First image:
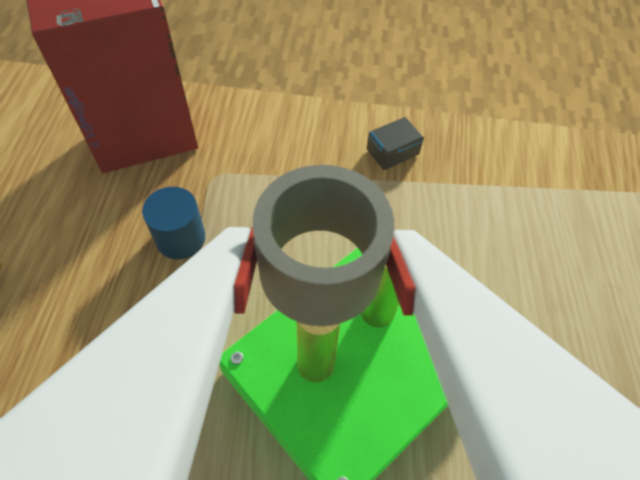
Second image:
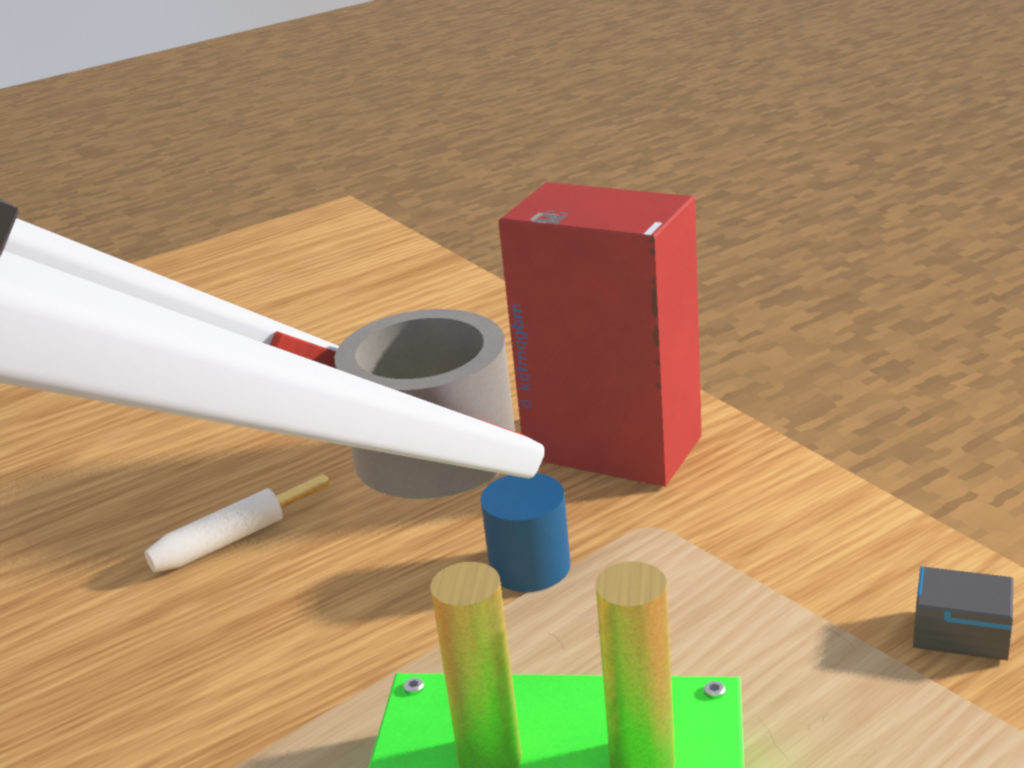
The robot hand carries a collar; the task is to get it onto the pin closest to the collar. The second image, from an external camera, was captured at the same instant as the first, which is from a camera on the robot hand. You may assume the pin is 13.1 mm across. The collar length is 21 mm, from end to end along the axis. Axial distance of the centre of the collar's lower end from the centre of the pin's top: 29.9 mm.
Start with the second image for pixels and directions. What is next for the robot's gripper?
It's lined up and straight, so slide it straight on.
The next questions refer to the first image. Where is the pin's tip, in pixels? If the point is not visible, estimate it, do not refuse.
(319, 312)
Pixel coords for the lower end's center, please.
(320, 269)
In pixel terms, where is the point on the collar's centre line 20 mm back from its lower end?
(323, 223)
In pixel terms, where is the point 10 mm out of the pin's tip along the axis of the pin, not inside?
(319, 297)
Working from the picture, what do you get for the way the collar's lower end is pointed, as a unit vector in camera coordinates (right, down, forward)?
[-0.03, 0.52, 0.85]
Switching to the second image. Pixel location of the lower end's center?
(435, 453)
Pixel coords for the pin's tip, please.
(465, 583)
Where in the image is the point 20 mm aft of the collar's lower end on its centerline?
(420, 353)
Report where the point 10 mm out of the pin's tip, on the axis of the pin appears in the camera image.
(459, 540)
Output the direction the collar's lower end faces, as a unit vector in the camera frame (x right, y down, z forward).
[0.09, 0.87, 0.49]
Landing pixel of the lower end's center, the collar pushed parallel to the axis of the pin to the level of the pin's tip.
(455, 587)
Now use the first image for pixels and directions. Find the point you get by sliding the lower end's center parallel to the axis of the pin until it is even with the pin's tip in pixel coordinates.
(317, 319)
